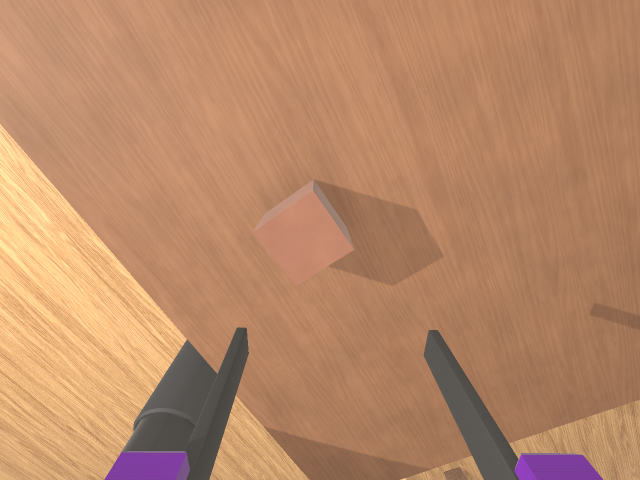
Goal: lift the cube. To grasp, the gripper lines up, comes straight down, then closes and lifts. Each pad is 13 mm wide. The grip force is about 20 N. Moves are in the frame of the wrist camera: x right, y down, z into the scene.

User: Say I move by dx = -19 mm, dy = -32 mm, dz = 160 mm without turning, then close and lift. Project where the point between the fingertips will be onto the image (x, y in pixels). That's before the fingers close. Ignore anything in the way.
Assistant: [307, 249]

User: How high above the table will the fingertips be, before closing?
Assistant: 21 mm

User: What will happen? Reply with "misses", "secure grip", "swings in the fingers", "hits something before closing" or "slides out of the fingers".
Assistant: slides out of the fingers

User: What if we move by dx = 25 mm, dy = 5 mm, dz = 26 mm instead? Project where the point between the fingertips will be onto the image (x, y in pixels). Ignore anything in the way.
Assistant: [383, 331]

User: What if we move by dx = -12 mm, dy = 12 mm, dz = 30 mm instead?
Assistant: [310, 343]

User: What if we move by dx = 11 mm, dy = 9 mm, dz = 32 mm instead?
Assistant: [354, 335]

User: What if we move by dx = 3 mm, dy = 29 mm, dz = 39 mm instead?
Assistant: [339, 367]
